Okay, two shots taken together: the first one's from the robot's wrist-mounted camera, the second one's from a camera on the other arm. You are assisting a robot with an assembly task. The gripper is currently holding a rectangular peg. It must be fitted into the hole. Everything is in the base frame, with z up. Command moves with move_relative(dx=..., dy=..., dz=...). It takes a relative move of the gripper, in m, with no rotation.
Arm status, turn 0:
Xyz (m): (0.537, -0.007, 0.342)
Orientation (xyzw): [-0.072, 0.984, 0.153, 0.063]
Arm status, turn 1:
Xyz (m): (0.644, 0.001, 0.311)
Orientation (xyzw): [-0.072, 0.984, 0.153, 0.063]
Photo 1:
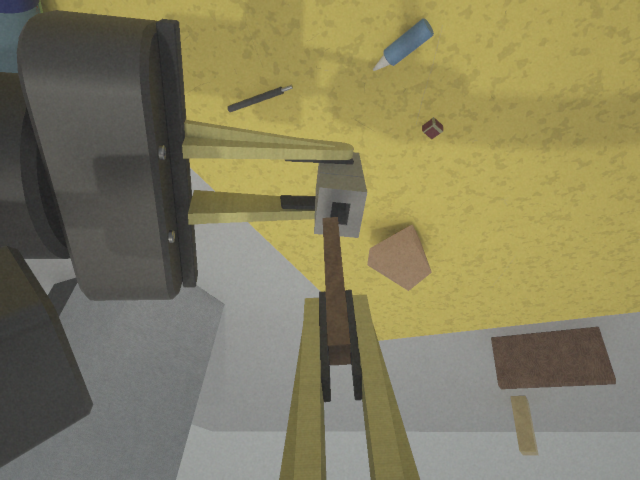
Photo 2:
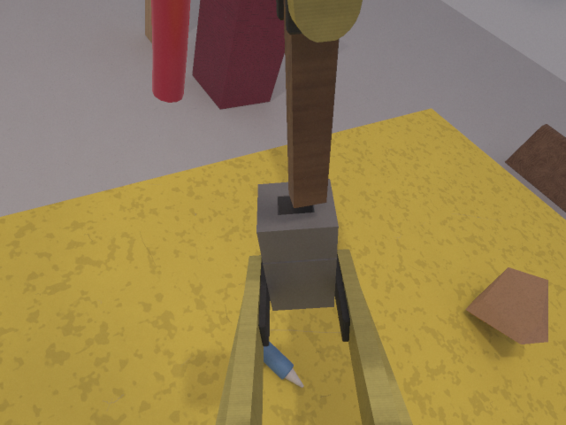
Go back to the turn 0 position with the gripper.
move_relative(dx=-0.107, dy=-0.008, dz=0.031)
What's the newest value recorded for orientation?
[-0.072, 0.984, 0.153, 0.063]
